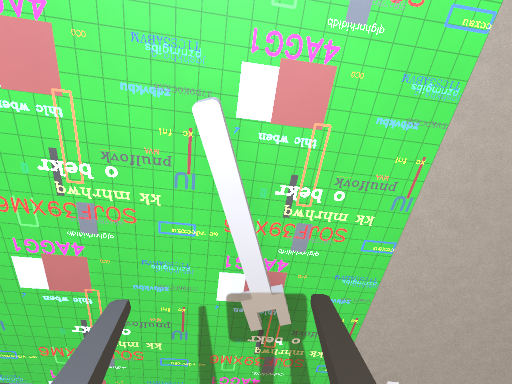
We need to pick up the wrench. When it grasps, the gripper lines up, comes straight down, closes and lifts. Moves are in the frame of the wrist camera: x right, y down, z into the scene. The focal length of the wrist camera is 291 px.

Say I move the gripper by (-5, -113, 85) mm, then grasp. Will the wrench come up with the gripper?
No

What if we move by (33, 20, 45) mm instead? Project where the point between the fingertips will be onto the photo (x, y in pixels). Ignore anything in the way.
(289, 306)

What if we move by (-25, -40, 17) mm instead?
(172, 204)

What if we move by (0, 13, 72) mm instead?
(234, 279)

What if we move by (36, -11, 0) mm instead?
(308, 274)

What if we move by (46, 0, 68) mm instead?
(304, 261)

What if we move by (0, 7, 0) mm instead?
(221, 317)

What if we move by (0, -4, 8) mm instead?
(223, 285)
